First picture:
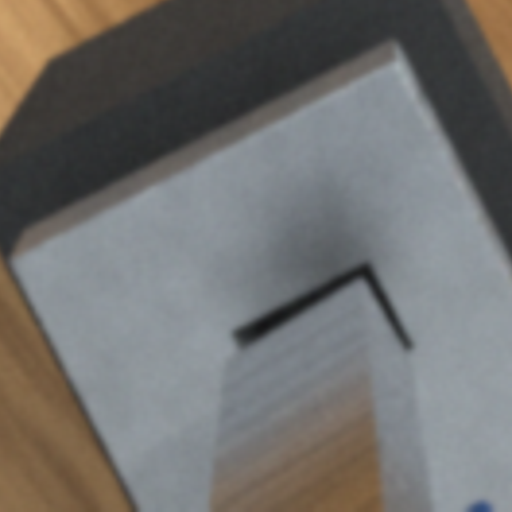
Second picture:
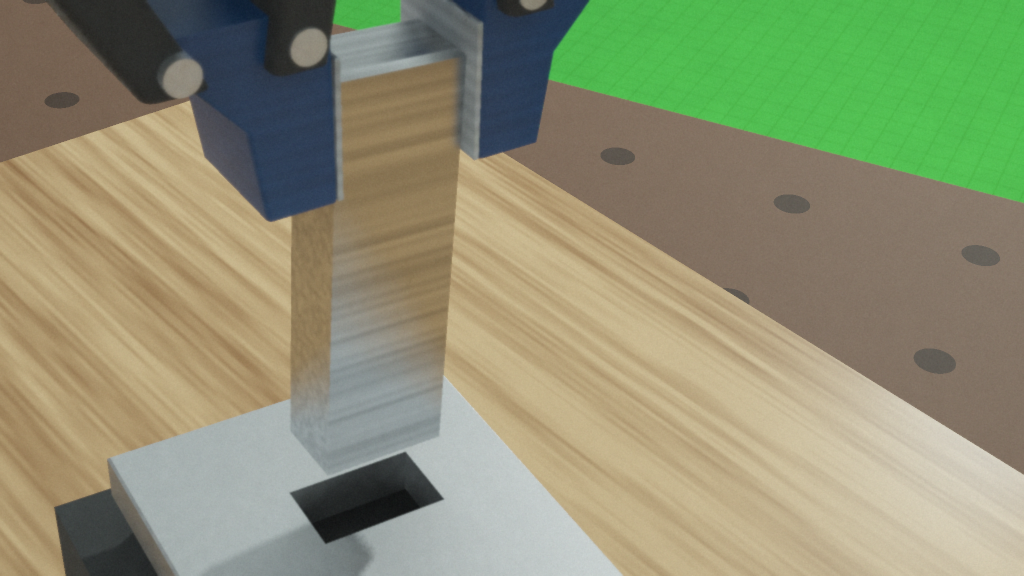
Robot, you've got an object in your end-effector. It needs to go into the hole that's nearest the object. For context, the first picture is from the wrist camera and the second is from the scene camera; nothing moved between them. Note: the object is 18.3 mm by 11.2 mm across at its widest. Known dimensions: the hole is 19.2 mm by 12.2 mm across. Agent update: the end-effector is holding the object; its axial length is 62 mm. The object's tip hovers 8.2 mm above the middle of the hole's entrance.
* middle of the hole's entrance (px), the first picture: [322, 340]
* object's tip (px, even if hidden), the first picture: [318, 356]
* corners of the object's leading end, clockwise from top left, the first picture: [235, 358], [359, 283], [400, 353], [276, 430]
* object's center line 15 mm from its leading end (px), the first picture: [320, 448]
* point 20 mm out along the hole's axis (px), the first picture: [317, 461]
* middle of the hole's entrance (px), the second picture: [367, 496]
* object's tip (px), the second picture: [364, 438]
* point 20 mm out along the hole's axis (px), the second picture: [365, 389]
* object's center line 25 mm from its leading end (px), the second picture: [370, 295]
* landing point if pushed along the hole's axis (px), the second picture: [365, 480]
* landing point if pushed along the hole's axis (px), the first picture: [320, 312]
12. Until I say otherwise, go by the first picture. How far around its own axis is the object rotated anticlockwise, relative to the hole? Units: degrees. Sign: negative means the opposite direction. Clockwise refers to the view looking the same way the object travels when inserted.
3
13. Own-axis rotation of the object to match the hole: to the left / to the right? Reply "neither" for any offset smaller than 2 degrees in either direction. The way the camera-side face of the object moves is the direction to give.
right
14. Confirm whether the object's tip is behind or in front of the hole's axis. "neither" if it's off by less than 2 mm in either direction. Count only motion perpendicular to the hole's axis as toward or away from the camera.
in front
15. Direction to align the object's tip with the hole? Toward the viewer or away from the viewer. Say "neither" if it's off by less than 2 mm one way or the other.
away
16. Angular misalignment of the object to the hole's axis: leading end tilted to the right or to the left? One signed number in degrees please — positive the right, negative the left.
-2
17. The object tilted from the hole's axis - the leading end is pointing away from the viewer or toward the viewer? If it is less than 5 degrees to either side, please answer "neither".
neither
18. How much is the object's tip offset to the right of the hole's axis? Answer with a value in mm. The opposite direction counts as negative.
0
